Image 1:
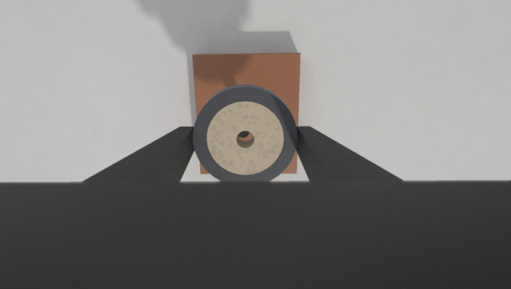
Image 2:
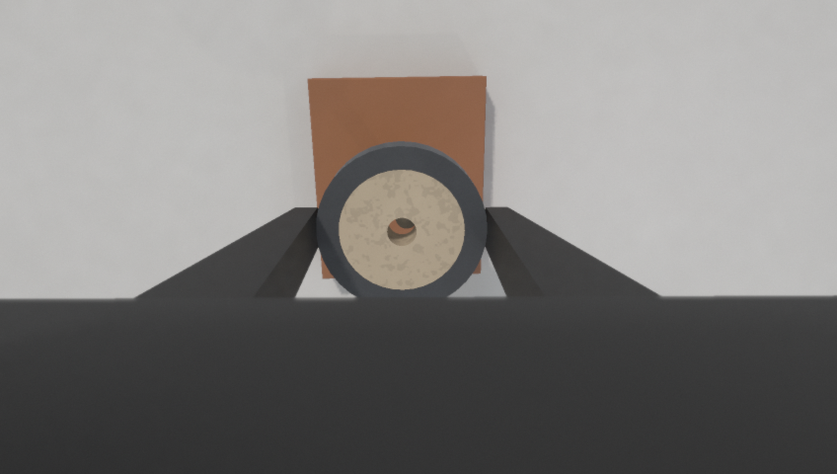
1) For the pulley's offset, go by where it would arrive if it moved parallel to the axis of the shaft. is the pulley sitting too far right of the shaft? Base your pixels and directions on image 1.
yes
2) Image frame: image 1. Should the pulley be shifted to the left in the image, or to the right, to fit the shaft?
It should be shifted to the left.
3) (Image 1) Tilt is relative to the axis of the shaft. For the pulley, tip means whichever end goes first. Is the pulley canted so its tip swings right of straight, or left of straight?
Left
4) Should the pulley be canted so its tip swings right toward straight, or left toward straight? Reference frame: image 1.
Right
